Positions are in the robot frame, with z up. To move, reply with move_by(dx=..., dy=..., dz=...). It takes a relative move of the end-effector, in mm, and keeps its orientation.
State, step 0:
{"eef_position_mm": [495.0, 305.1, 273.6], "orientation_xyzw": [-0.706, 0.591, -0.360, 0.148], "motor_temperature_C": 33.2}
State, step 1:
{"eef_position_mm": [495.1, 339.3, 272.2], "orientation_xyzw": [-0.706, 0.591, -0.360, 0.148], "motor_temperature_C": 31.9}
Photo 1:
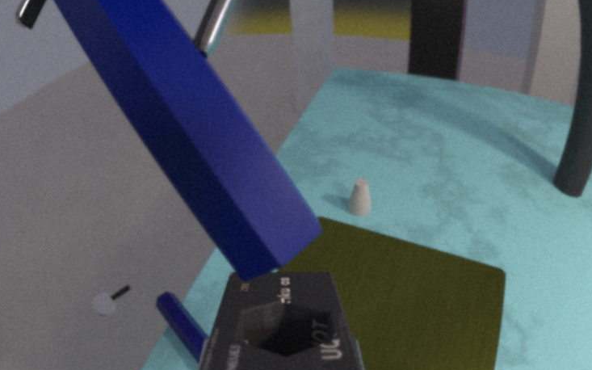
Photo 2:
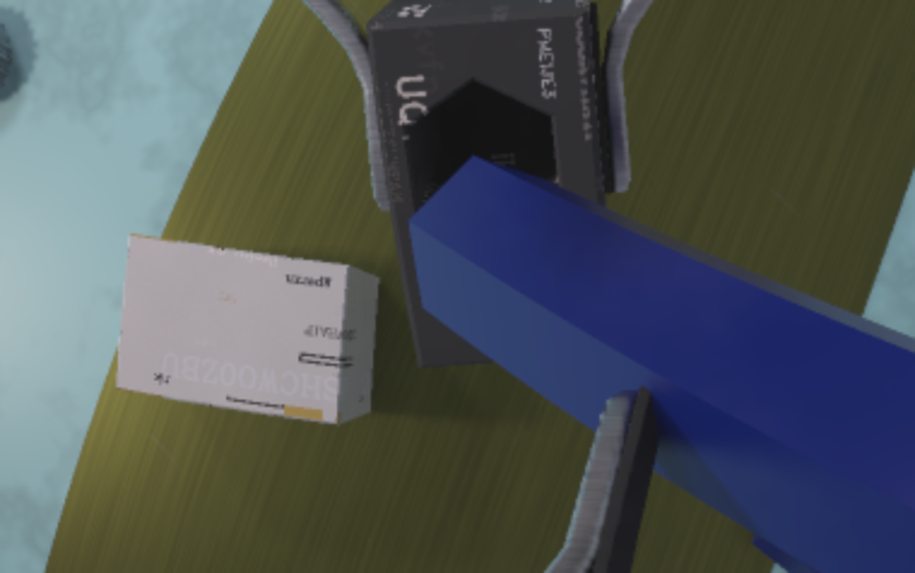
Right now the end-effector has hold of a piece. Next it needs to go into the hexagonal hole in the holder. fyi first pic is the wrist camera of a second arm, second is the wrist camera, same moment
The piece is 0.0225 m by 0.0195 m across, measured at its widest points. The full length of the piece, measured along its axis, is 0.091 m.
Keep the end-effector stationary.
move_by(dx=0.0, dy=0.0, dz=0.0)

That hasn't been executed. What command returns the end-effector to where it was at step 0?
move_by(dx=-0.1, dy=-34.2, dz=1.4)
